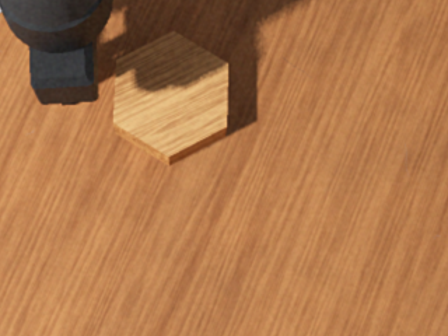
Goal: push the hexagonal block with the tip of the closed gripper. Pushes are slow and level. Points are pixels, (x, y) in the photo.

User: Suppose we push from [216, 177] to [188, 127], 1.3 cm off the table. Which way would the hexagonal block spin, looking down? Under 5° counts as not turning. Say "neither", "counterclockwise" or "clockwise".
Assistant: neither
